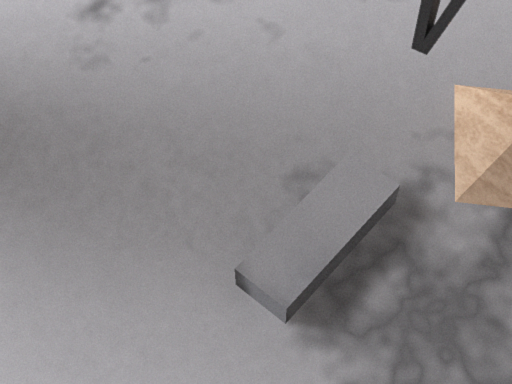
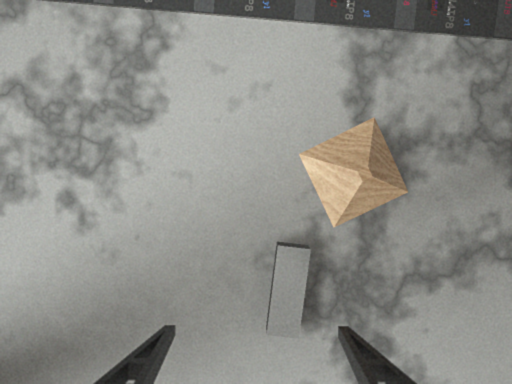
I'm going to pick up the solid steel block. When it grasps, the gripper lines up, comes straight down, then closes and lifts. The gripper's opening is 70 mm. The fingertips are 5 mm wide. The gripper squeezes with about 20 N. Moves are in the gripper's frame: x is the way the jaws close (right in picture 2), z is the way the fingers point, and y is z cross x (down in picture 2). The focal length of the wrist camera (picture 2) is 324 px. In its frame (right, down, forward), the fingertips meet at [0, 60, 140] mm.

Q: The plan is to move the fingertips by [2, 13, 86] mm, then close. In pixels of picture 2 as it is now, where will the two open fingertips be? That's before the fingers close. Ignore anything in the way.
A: [209, 286] and [309, 286]

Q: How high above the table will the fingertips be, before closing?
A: 8 mm

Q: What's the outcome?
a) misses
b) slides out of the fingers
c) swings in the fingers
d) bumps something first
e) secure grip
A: e

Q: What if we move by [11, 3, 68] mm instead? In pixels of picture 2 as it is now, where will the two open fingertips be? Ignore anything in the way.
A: [219, 281] and [328, 282]

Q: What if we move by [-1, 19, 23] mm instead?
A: [185, 342] and [323, 343]
